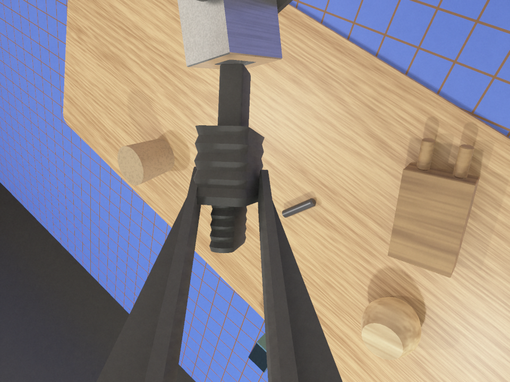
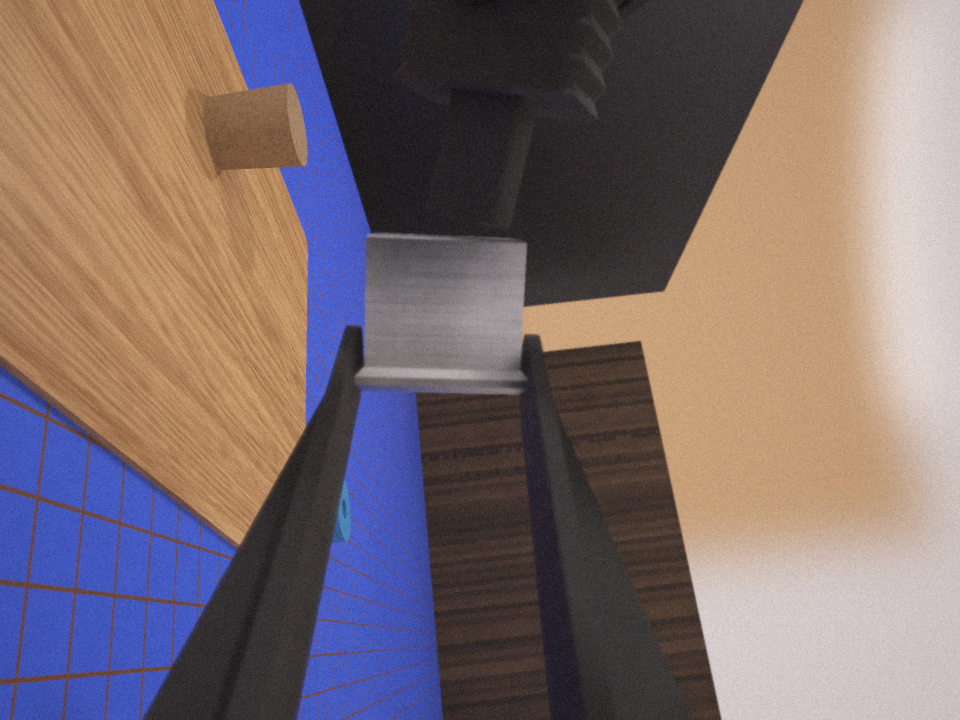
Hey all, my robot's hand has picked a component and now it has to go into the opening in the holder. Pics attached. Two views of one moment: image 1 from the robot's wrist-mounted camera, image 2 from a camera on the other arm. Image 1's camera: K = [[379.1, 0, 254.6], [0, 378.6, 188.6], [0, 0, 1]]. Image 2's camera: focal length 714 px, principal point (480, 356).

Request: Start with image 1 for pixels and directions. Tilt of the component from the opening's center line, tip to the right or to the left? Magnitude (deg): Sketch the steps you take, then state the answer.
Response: Tip at (236, 69)
50 mm back along its center line: (230, 212)
If it were straight, that would be at (252, 209)
The difference has a component of 22.3 px to the left
At about 2.78 px/mm, that's 22.3 / 2.78 = 8.0 mm
Its rear end leans asin(8.0 / 50) = 9° that way, so its tip points to the right
=> 9 degrees right
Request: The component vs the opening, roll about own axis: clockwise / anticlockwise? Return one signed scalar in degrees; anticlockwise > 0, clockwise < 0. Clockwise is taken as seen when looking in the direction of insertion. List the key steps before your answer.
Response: Across its tip, its midline runs from (225, 69) to (247, 69)
Matched to the opening, that would run from (228, 70) to (244, 67)
So it's rolled about 31° clockwise
=> -31
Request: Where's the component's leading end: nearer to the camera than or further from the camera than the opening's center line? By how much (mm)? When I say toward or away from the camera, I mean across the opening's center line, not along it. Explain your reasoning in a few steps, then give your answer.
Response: Image 1: tip at (236, 69), opening at (235, 63)
Image 2: tip at (467, 221), opening at (445, 236)
Let g be the gap along the axis, d the offset away from image 1's camera, and s the offset to the right in image 1
s ≈ -0.1 mm
In image 1 it looks 2.0 mm out along the axis: 0.98 g + 0.18 d = 2.0
In image 2 it looks 3.9 mm across the axis (right is positive): -0.75 d - 0.66 s = 3.9
Solving: g = 3.0 mm, d = -5.1 mm
=> 5.1 mm nearer
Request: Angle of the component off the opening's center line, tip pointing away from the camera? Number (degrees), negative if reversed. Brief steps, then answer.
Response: If it were straight, the component would be seen about 81° from end-on
It's seen about 75° from end-on
Its rear end leans 81 - 75 = 6° nearer to the camera, so its tip points further from the camera
=> 6
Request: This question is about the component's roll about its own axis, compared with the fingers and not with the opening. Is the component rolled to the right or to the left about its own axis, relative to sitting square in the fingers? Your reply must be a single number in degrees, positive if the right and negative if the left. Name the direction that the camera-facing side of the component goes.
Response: -14
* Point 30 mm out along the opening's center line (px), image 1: (245, 146)
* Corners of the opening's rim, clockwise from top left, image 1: (213, 64), (229, 59), (257, 62), (240, 66)
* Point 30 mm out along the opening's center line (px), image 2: (450, 66)
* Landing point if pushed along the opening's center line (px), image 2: (467, 237)
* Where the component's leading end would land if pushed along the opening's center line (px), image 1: (235, 60)
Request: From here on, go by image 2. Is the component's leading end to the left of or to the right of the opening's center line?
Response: Right
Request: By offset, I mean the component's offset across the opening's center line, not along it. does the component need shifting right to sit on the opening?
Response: no
